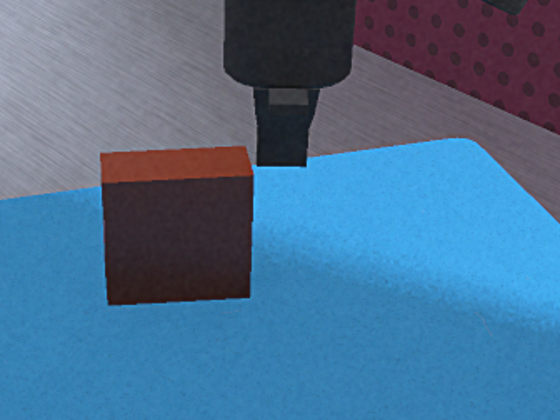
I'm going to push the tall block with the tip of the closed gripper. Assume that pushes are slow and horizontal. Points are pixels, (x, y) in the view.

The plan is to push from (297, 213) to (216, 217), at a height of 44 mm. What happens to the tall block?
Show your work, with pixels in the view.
In the view, it goes mostly left.
The center of mass is at (176, 226). Projected to the push's height, it's at (175, 208).
The push's line passes below the center of mass.
Pushing left, below the center of mass, turns it clockwise.
Answer: It slides, and turns clockwise by about 10° (seen from above).
